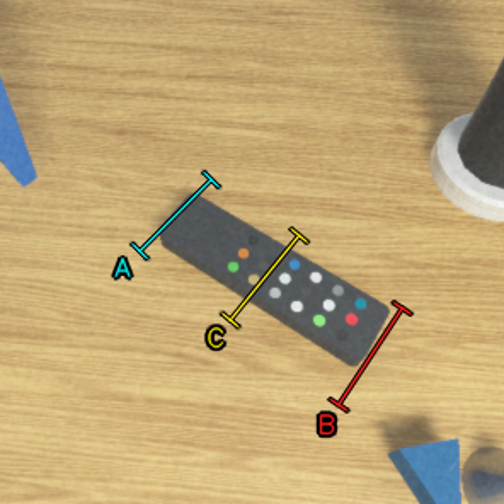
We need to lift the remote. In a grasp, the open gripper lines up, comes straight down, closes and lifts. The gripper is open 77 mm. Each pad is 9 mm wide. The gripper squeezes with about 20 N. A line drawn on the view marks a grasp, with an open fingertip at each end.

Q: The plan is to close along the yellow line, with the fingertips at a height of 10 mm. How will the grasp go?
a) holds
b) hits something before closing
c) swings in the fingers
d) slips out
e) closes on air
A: a
